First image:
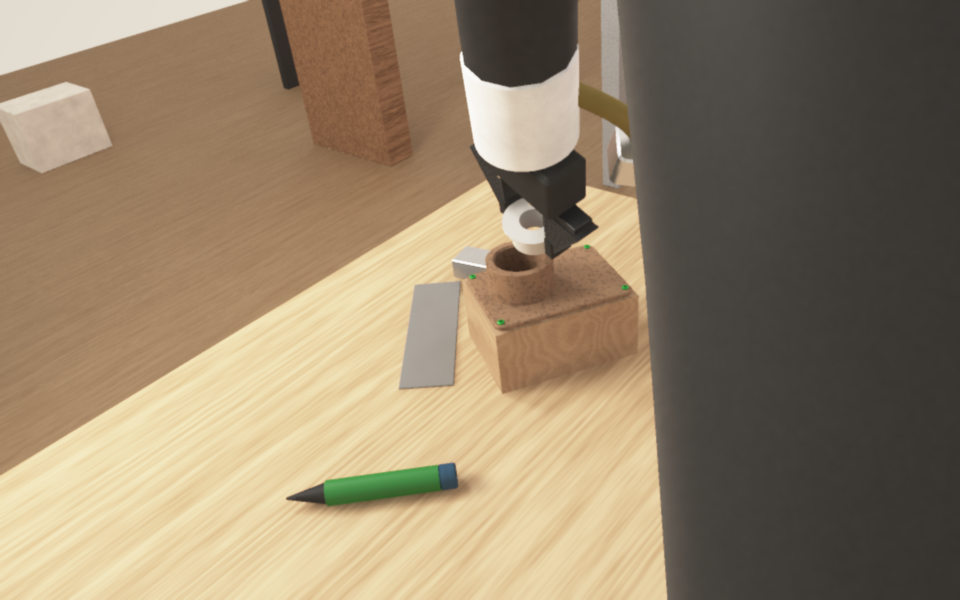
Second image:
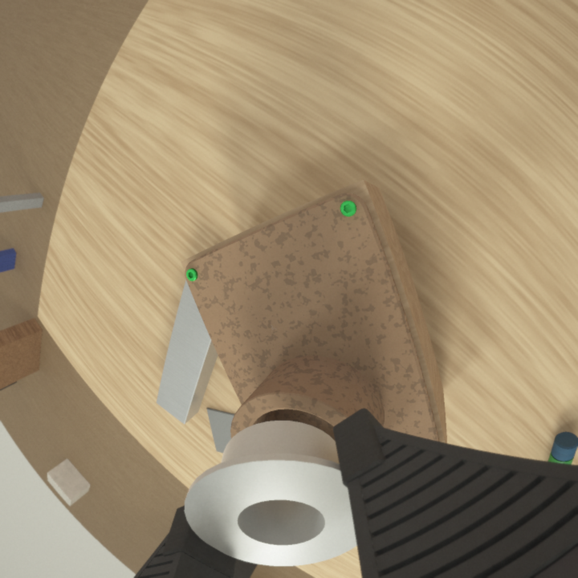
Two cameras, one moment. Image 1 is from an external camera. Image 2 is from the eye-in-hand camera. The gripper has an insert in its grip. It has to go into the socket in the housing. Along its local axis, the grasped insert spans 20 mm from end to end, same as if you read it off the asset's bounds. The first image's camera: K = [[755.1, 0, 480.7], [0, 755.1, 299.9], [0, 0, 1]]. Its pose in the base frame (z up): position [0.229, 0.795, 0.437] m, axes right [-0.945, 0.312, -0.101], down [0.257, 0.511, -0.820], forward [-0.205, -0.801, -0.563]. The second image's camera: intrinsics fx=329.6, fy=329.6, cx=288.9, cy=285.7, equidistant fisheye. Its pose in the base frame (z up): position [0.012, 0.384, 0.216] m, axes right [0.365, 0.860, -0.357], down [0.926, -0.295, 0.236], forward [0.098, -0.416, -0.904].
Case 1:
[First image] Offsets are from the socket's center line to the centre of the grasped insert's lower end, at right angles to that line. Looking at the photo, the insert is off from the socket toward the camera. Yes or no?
Yes
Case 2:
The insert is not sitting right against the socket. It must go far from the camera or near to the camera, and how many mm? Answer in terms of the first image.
Far from the camera, by 3 mm.
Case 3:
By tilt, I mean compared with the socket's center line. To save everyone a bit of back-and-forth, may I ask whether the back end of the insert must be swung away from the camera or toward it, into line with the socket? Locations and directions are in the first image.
Away
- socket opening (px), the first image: (518, 257)
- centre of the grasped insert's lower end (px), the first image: (534, 237)
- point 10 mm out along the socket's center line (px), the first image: (518, 245)
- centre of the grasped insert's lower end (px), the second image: (282, 466)
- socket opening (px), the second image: (297, 456)
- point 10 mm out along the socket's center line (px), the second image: (286, 476)
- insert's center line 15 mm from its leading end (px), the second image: (281, 507)
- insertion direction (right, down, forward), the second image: [0.36, -0.24, 0.90]
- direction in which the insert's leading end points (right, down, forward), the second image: [0.00, -0.24, 0.97]
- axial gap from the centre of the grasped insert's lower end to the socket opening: 18 mm
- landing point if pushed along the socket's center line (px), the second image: (303, 429)
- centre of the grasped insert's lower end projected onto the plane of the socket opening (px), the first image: (535, 257)
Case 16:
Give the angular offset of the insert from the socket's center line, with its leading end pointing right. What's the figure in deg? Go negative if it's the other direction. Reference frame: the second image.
-19
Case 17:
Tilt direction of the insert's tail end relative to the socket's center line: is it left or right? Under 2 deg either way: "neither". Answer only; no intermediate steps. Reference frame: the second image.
right
